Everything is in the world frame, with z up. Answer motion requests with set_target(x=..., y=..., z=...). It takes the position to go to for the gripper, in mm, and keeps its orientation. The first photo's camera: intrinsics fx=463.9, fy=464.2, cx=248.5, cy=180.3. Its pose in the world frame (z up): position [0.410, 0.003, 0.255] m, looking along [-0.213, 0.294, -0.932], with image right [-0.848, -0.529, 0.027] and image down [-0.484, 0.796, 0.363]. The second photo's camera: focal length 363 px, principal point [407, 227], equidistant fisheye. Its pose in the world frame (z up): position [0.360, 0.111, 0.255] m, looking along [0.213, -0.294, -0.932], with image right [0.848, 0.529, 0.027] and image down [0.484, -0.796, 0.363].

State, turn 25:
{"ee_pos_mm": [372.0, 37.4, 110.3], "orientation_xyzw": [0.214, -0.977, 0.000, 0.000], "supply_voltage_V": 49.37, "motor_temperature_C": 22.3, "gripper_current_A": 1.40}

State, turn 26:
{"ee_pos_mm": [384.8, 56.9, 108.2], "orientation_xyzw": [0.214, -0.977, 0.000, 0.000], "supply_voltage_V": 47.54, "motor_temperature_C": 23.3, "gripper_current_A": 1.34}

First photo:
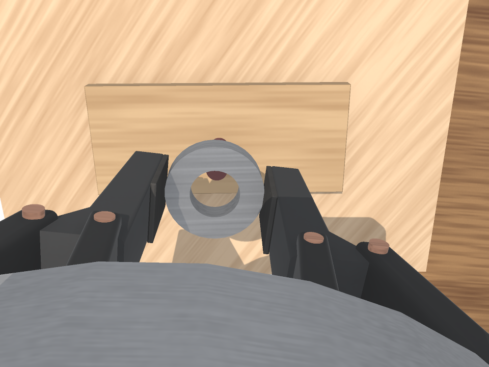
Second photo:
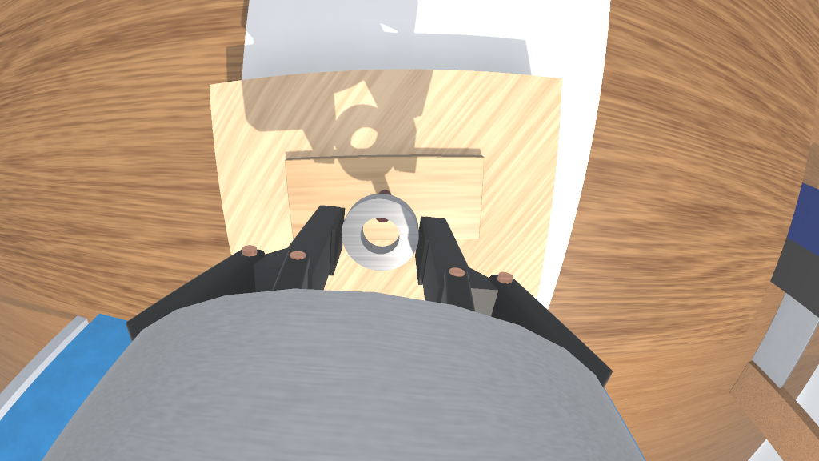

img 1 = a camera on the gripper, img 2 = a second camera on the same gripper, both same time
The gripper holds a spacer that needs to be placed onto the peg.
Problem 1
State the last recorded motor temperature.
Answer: 23.3 C
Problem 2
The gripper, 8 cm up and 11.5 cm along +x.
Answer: set_target(x=499.8, y=56.9, z=188.2)
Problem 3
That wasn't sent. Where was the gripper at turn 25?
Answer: [372.0, 37.4, 110.3]
